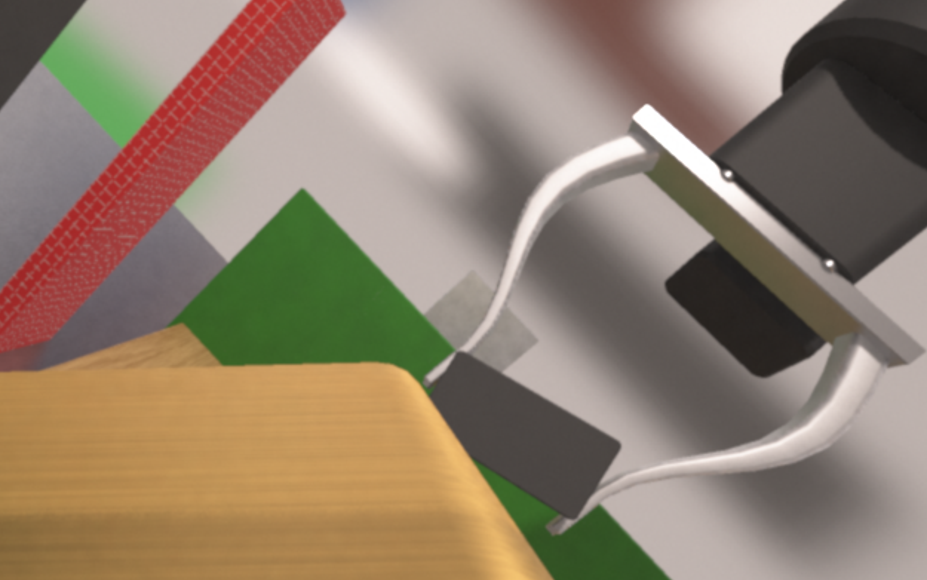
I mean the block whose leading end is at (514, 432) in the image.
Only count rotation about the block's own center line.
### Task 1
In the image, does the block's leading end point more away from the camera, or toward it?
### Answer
toward
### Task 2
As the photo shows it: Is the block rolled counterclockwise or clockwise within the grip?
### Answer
counterclockwise
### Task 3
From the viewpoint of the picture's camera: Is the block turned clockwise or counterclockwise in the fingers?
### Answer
counterclockwise
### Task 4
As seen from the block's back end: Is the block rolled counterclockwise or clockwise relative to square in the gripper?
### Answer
clockwise
